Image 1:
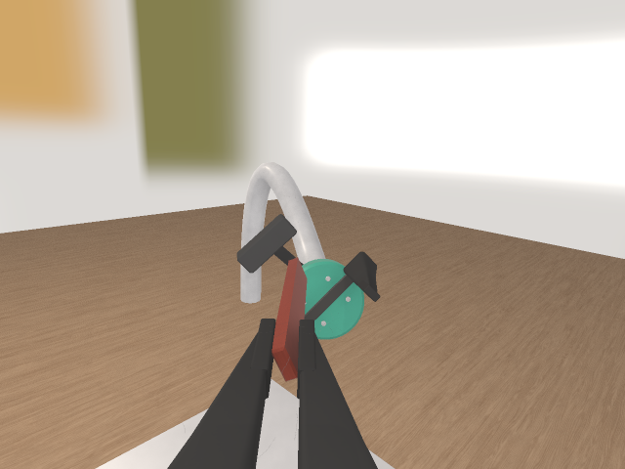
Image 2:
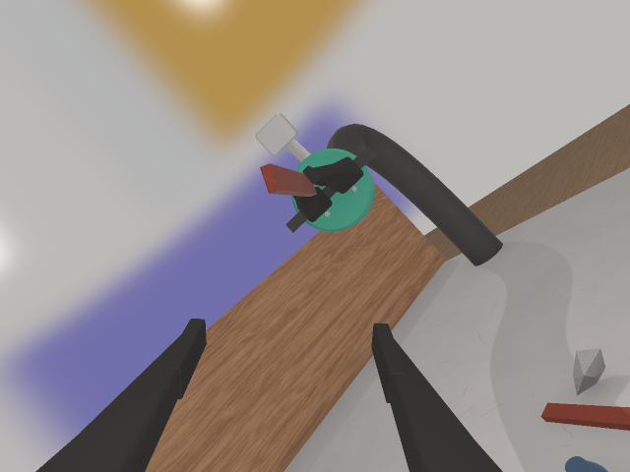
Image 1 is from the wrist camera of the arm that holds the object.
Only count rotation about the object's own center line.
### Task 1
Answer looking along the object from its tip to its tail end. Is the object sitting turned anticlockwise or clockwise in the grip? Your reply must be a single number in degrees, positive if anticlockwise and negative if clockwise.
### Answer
-23
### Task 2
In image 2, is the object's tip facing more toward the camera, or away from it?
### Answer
toward
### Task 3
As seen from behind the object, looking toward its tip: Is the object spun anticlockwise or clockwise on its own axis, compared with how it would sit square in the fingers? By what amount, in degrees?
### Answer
anticlockwise, 23°
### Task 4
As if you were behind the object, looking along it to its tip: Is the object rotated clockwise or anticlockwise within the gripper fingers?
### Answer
anticlockwise
